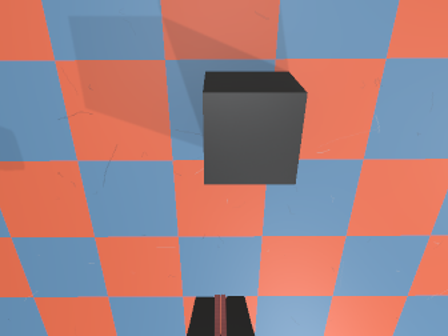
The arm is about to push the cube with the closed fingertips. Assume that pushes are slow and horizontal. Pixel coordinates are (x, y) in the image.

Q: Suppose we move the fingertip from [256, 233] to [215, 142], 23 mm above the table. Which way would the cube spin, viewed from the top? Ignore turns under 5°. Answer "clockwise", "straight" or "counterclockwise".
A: clockwise
